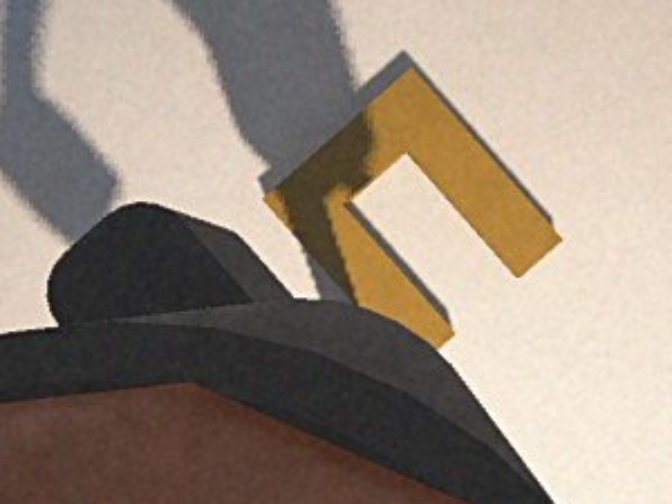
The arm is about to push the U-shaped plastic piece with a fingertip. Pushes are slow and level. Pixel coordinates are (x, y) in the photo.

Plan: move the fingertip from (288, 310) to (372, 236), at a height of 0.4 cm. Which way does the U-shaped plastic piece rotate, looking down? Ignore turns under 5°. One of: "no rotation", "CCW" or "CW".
no rotation
